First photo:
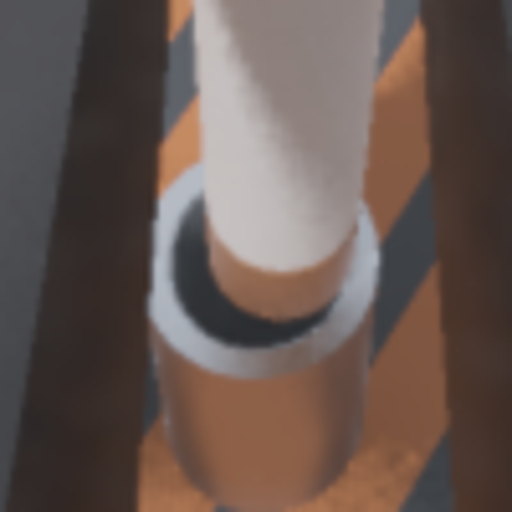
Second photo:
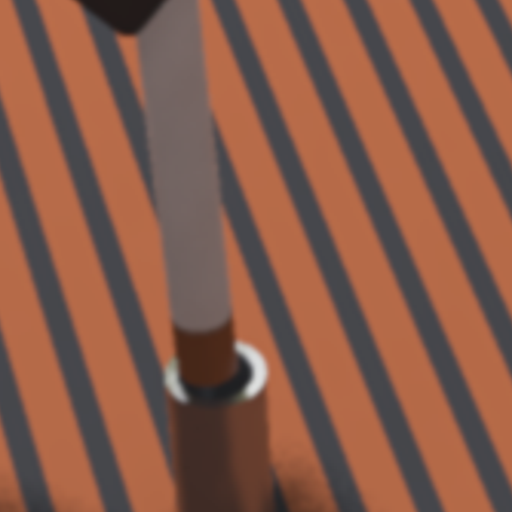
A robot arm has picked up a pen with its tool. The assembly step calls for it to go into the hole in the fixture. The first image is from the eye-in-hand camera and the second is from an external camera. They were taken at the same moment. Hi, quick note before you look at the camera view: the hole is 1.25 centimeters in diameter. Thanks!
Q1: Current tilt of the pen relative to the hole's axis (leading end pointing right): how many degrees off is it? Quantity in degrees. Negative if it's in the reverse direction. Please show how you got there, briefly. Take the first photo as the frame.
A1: Leading end at (282,249)
30 mm back along its center line: (285,110)
If it were straight, that would be at (280,94)
The difference has a component of 5.2 px right
At about 16.6 px/mm, that's 5.2 / 16.6 = 0.3 mm
Its top leans asin(0.3 / 30) = 1° that way, so its leading end points left
Final answer: -1
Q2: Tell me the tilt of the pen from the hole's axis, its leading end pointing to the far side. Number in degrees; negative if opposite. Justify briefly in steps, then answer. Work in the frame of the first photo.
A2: Leading end at (282,249)
30 mm back along its center line: (285,110)
If it were straight, that would be at (280,94)
The difference has a component of 16.2 px to the near side
At about 15.74 px/mm, that's 16.2 / 15.74 = 1.0 mm
Its top leans asin(1.0 / 30) = 2° that way, so its leading end points to the far side
Final answer: +2
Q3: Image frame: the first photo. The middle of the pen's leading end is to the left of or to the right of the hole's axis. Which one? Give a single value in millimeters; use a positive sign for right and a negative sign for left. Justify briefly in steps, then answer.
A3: Leading end at (282,249), hole at (259,259)
Gap along the axis ≈ 2.0 mm
Pushed straight in, it lands at (282,258)
Its miss has a component of 23.2 px right
Scale that way ≈ 14.11 px/mm
Offset = 23.2 / 14.11 = 1.6 mm
Final answer: +1.6
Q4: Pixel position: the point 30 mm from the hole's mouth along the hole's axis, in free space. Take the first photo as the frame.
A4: (253,106)
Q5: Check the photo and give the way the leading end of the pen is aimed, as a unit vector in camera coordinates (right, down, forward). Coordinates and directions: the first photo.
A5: [-0.07, 0.50, 0.87]
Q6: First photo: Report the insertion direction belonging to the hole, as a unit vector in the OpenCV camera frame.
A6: [-0.06, 0.52, 0.85]
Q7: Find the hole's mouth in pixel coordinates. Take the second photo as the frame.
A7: (215,373)
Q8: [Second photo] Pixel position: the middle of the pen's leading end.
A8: (208,369)
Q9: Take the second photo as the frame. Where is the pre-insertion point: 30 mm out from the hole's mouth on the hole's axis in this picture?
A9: (206,239)
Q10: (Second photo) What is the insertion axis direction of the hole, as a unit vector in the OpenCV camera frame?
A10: [-0.03, 0.75, 0.66]
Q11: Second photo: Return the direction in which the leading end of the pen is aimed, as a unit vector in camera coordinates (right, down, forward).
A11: [0.00, 0.76, 0.66]
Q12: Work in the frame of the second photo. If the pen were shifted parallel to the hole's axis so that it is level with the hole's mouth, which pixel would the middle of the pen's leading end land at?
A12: (208,378)
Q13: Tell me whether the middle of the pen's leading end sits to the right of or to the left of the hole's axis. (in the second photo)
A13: left
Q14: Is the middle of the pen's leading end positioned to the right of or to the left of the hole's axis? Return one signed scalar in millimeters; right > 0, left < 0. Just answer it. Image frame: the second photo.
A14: -1.2
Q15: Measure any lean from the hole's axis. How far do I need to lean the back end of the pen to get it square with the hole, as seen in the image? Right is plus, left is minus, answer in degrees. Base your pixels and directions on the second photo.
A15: 2°
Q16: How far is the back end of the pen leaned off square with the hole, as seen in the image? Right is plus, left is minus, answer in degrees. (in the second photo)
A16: -2°
